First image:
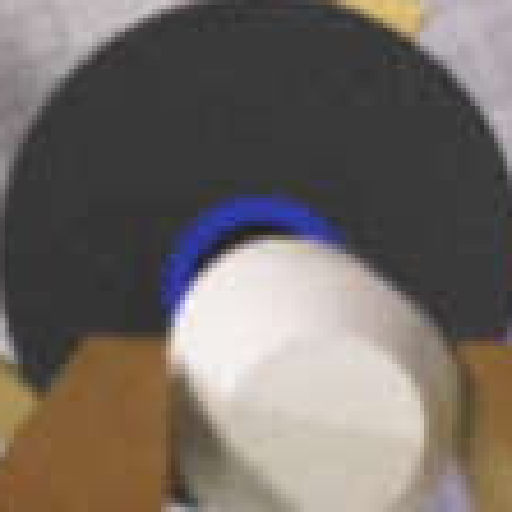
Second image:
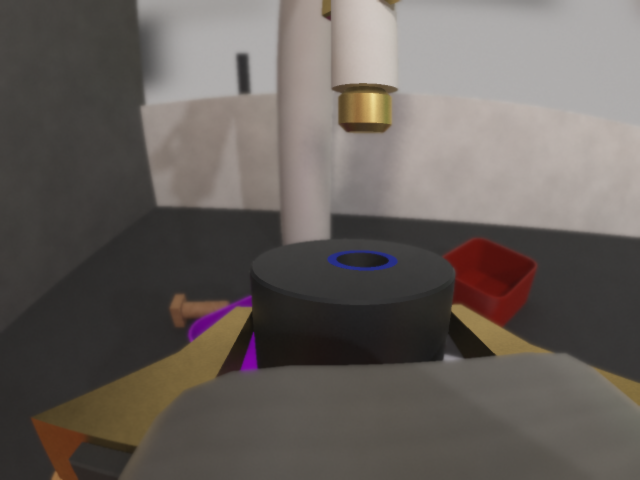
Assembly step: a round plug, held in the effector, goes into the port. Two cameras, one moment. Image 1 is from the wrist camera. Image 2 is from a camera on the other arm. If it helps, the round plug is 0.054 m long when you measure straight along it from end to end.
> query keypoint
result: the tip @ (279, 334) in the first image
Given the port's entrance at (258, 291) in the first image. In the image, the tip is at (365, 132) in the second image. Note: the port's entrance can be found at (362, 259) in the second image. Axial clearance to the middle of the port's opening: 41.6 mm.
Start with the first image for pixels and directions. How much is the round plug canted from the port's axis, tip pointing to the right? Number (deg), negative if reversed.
0
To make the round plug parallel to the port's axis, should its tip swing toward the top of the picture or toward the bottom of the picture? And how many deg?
0°
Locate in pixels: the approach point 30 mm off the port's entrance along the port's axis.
(272, 320)
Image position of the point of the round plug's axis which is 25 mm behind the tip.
(295, 371)
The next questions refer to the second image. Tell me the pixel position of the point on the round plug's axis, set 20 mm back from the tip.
(364, 71)
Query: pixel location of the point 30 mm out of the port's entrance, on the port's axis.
(364, 168)
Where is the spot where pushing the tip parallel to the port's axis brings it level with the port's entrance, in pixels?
(362, 259)
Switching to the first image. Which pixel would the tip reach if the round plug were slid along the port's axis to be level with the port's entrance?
(258, 290)
